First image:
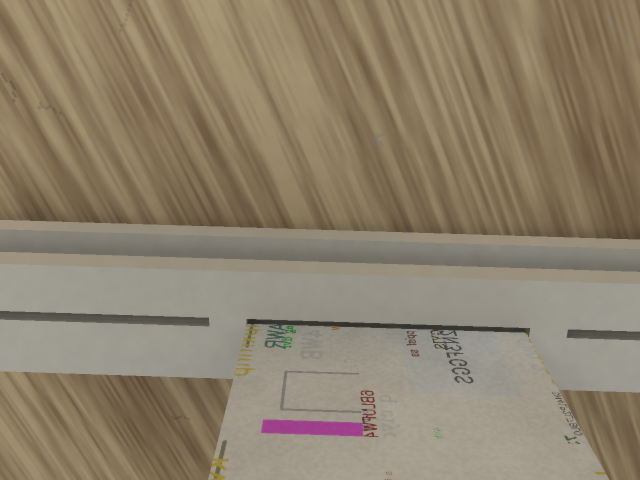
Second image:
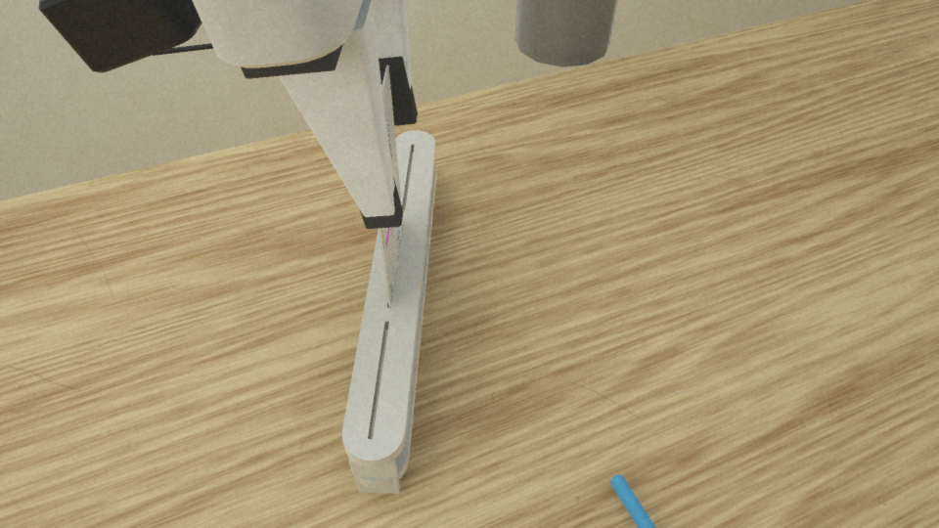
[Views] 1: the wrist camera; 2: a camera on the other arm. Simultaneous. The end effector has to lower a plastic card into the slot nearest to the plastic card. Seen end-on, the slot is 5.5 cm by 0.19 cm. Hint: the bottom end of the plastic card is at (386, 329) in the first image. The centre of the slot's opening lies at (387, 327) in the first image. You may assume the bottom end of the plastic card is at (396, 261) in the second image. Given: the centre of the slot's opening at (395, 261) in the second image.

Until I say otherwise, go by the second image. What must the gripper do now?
It's lined up and straight, so guide it straight in.
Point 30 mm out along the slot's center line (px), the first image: (403, 420)
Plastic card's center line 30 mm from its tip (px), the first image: (401, 423)
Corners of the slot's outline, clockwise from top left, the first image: (248, 318), (527, 328), (526, 336), (248, 327)
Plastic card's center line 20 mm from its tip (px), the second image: (393, 231)
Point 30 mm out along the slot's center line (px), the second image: (390, 214)
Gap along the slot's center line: 0.2 mm
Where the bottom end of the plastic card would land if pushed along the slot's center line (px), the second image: (396, 262)
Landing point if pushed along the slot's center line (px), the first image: (386, 329)

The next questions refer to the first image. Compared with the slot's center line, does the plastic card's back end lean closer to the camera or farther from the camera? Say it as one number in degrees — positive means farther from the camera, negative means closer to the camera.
0

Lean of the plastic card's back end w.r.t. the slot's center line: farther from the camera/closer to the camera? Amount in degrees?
0°
